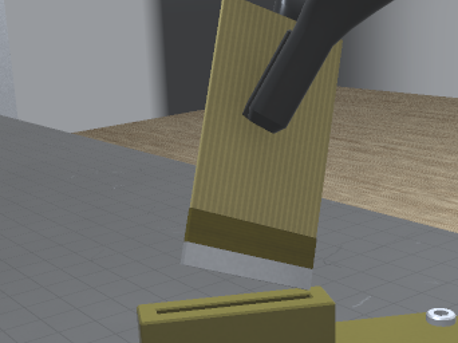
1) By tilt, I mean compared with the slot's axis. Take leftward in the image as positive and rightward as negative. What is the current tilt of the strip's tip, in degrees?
11°
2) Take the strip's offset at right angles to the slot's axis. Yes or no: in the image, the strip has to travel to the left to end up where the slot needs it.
Yes
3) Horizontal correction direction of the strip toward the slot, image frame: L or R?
L
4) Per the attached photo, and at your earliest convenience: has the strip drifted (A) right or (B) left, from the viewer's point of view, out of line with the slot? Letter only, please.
A
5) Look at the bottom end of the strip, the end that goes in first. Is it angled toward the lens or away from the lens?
toward
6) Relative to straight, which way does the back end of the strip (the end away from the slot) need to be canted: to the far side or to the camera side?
Camera side
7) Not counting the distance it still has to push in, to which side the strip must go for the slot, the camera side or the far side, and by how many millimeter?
To the far side, 2.8 mm.
